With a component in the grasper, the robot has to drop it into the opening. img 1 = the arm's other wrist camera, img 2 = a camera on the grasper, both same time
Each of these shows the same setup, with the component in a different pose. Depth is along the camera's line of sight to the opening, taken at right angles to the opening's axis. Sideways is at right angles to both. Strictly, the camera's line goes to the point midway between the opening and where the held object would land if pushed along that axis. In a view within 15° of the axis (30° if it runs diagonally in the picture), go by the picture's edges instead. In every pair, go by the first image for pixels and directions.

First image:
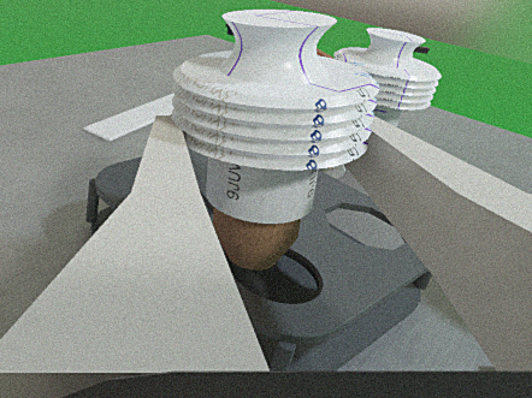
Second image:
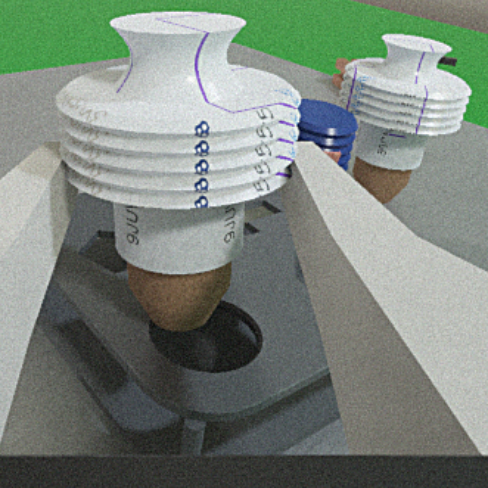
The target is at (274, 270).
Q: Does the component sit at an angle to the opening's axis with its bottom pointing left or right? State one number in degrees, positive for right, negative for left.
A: 6.9
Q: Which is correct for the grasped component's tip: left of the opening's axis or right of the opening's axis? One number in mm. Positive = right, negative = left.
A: -8.5
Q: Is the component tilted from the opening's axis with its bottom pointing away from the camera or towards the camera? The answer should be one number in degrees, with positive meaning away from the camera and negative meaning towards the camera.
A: -0.4
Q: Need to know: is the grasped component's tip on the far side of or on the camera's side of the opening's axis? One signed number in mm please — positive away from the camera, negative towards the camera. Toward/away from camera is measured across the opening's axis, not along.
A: 0.9
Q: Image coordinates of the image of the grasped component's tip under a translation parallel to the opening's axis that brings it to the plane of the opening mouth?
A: (250, 260)

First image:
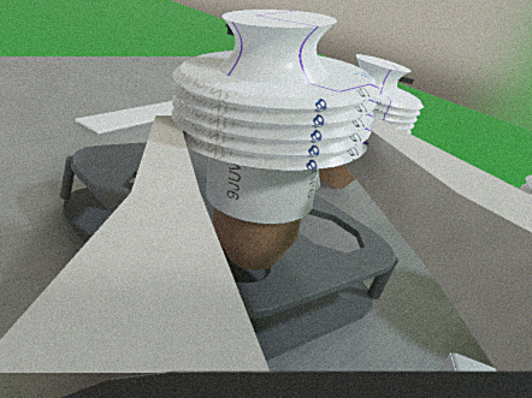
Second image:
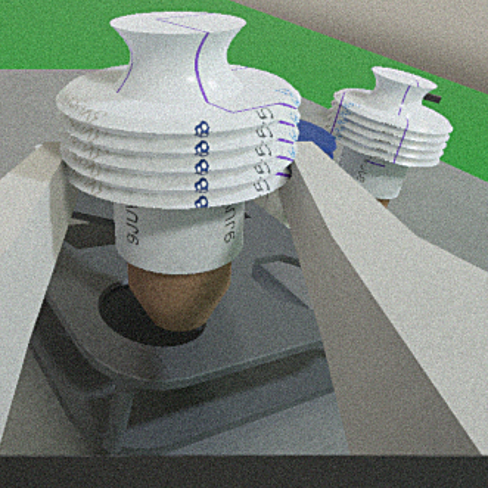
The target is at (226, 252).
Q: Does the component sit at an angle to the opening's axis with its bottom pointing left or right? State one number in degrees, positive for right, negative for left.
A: 11.5
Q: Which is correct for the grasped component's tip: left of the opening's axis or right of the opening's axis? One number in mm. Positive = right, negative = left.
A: 8.2
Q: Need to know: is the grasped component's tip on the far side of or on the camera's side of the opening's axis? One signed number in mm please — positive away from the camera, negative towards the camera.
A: -1.2
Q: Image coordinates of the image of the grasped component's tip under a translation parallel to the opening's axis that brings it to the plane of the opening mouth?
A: (248, 263)

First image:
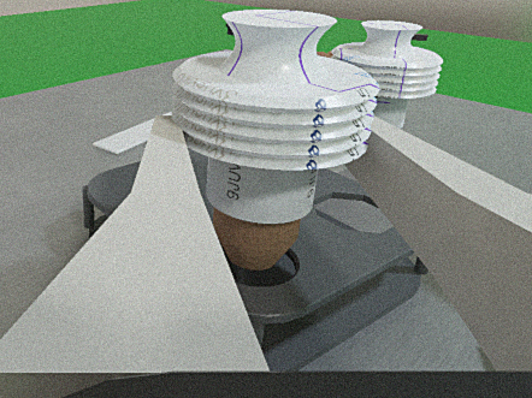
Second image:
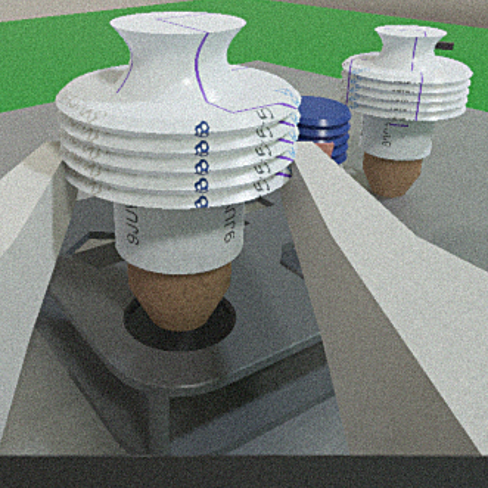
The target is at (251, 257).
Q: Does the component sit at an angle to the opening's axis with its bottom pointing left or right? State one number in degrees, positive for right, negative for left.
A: 0.0
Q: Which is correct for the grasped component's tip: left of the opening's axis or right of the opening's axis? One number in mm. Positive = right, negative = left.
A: 0.0
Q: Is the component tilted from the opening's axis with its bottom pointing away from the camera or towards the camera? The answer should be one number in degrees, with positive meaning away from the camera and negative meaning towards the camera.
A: 0.0
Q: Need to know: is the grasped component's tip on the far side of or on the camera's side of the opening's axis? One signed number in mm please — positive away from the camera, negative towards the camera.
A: 0.0
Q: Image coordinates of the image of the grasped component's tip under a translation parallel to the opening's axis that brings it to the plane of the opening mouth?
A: (251, 257)

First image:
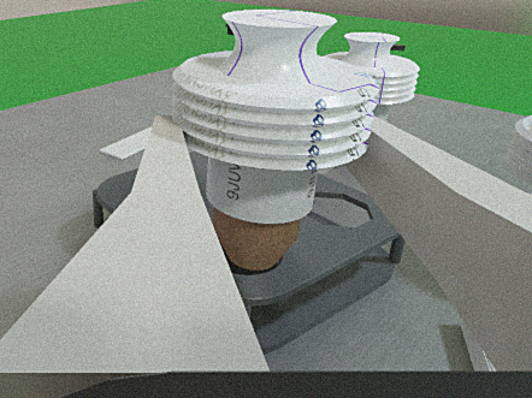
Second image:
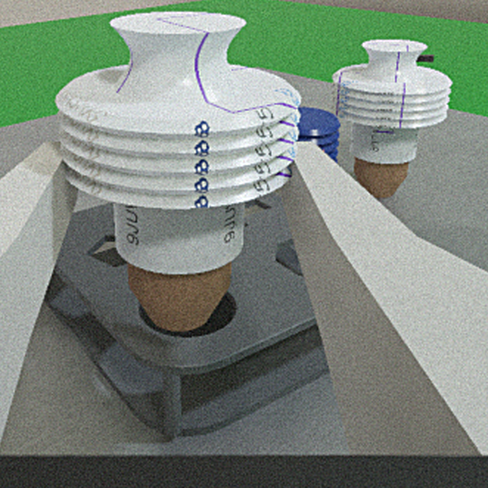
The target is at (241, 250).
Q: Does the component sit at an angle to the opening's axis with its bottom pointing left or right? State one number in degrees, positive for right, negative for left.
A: -1.1
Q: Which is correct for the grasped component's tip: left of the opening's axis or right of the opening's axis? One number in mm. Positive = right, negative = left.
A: 3.8
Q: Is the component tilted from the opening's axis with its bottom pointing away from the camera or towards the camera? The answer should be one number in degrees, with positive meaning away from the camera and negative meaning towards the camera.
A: -0.3
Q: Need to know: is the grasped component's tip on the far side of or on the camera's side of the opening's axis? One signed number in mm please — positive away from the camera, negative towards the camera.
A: -23.1
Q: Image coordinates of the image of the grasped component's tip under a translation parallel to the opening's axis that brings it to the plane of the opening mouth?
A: (248, 288)
